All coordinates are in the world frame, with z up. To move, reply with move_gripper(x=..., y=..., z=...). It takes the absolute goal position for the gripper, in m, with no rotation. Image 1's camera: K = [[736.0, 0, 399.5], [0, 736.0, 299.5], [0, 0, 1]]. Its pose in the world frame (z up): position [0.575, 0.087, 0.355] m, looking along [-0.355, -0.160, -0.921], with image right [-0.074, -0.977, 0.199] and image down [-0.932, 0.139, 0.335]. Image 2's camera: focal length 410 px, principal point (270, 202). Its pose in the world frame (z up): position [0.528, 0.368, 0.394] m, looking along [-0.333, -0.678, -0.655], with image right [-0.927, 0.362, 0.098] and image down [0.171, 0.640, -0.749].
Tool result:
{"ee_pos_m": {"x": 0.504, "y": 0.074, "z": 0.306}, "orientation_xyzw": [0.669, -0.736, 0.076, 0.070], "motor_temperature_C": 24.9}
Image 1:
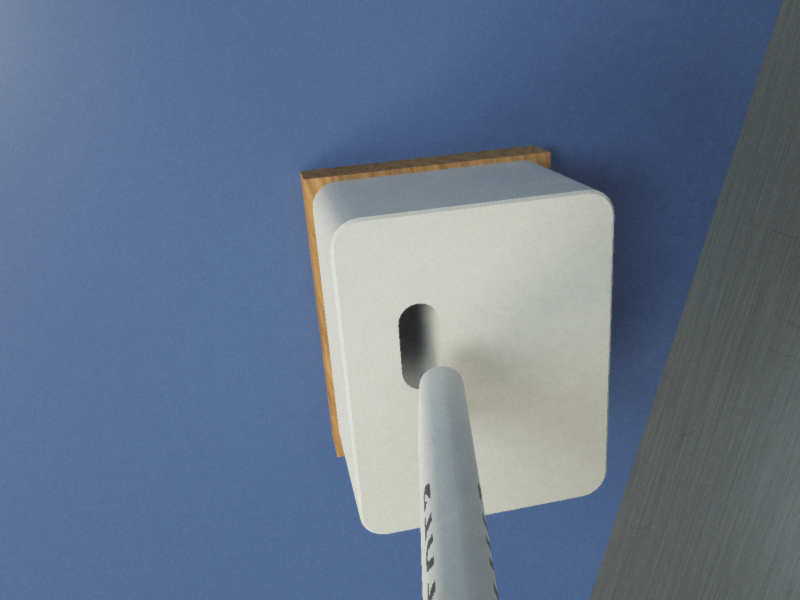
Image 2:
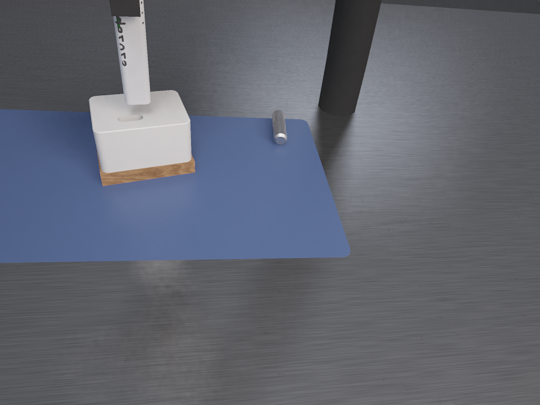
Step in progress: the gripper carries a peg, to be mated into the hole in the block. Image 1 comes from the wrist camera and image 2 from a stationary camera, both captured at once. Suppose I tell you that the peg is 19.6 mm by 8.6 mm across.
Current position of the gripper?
{"x": 0.504, "y": 0.074, "z": 0.306}
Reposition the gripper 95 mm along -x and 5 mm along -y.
move_gripper(x=0.409, y=0.069, z=0.306)
